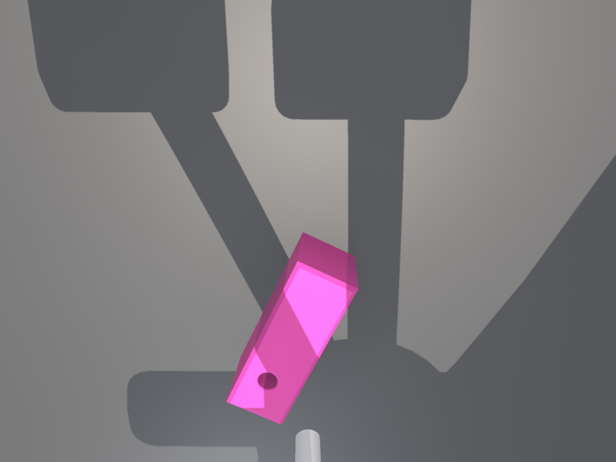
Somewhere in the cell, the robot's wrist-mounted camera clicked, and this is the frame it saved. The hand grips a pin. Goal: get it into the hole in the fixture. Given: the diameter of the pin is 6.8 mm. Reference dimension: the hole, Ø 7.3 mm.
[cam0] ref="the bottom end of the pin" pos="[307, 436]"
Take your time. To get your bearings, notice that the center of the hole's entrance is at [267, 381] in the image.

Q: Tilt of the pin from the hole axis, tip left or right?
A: left
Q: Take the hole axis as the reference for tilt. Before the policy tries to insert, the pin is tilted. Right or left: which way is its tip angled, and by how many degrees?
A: Left, 4 degrees
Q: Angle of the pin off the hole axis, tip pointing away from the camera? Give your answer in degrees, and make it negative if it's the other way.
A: -6
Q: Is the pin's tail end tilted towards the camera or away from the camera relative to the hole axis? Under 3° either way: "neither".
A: away
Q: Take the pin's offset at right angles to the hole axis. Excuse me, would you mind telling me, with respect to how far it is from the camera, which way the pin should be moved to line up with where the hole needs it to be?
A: Farther from the camera
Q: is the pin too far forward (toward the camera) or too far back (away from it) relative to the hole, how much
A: too far forward, 15.5 mm
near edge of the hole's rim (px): [268, 373]
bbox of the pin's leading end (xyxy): [298, 429, 317, 442]
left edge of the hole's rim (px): [257, 380]
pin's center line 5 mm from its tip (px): [307, 451]
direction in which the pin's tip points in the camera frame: [-0.03, -0.43, 0.90]
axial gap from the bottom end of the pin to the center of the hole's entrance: 42.2 mm
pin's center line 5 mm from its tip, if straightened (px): [306, 449]
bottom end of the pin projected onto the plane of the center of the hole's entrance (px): [313, 351]
